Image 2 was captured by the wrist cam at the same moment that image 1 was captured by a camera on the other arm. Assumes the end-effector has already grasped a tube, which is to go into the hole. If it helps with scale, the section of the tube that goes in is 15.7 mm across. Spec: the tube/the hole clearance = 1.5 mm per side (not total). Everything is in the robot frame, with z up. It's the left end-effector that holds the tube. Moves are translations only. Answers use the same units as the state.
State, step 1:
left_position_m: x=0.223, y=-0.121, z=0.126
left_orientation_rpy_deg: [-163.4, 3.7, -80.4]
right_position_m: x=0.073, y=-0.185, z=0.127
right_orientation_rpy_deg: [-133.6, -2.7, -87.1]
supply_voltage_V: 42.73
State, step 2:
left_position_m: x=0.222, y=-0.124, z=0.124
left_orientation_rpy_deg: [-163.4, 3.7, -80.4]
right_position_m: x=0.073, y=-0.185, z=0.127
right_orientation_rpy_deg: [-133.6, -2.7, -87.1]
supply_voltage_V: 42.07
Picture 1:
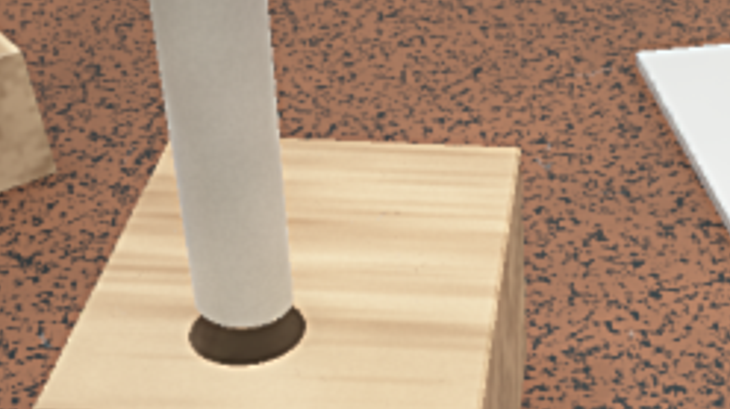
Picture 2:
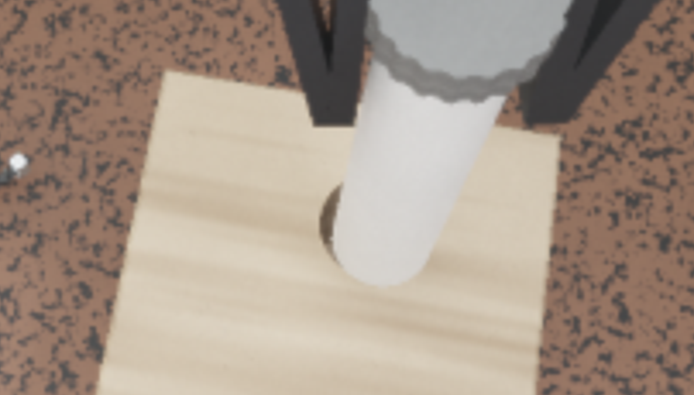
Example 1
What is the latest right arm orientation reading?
[-133.6, -2.7, -87.1]
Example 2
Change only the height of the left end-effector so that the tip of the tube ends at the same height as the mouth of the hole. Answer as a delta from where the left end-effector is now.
x=0.000, y=0.000, z=-0.003
